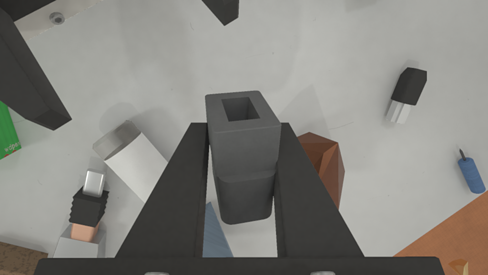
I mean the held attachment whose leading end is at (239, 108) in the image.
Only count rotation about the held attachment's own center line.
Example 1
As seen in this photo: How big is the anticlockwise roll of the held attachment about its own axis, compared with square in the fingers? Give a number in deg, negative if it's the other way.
12
